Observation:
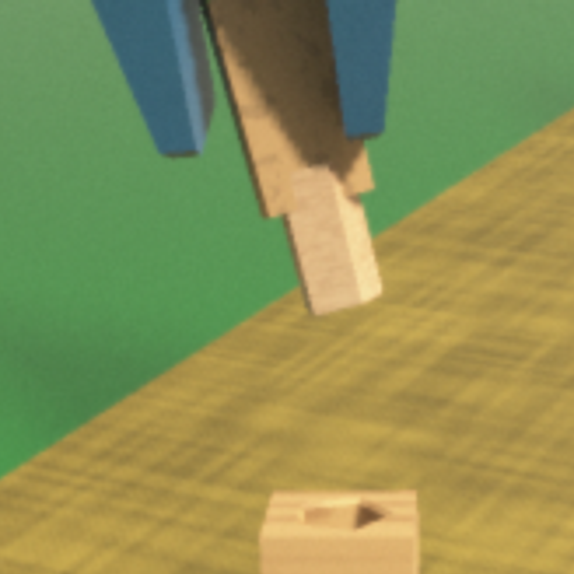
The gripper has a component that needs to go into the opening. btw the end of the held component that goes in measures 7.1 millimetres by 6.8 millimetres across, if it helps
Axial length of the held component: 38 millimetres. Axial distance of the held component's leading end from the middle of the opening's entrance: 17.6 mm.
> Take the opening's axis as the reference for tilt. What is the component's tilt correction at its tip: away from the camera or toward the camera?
The tip needs 6.1° away from the camera.

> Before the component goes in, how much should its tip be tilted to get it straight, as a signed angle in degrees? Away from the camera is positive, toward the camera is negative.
+6.1°

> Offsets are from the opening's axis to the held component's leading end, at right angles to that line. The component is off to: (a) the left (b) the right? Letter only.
b

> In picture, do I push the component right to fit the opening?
No

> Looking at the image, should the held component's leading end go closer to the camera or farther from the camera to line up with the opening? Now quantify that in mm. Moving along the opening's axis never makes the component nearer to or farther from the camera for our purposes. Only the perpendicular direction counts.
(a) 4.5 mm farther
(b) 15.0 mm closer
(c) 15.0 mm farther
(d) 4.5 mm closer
d

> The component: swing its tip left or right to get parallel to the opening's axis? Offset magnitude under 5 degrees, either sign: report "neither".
Left

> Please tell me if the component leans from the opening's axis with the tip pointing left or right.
Right

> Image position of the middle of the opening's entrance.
(341, 513)

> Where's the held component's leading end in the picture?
(343, 305)

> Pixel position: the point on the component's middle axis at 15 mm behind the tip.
(297, 127)

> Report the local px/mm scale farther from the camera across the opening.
3.5

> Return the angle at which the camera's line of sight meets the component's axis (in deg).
84.6

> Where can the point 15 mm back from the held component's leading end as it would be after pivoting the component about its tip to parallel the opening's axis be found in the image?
(337, 122)

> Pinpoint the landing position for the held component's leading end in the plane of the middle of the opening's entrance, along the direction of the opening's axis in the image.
(349, 497)
